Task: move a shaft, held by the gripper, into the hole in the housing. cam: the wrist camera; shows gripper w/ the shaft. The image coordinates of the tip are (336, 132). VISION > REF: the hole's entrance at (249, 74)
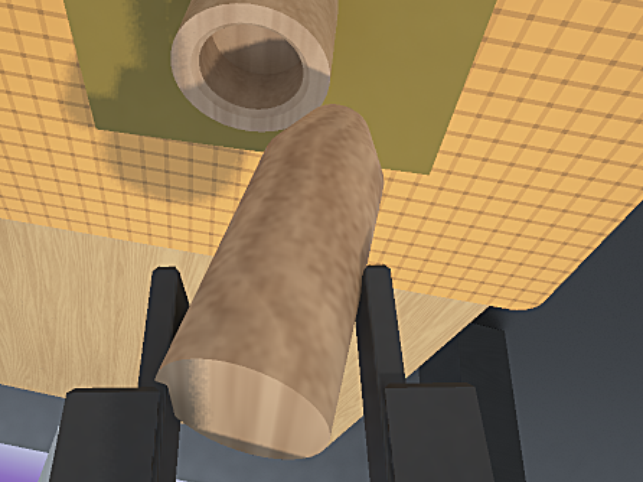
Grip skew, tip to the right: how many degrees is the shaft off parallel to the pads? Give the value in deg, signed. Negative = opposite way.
17

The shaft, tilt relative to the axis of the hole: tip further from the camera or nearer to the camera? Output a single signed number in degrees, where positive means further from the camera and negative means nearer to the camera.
6

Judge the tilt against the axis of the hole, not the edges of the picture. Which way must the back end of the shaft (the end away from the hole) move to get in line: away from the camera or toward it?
Away from the camera

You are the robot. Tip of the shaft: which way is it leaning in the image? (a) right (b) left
a

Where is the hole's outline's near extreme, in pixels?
(254, 29)

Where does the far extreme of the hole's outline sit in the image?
(245, 112)

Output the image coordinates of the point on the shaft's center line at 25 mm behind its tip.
(315, 194)

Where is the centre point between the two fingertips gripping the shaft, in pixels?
(272, 283)

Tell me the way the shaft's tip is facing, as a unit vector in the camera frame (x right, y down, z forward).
[0.27, -0.62, 0.74]

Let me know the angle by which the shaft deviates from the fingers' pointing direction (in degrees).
22

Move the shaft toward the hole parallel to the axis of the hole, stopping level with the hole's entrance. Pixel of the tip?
(341, 81)

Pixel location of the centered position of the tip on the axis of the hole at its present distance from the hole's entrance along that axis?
(236, 122)
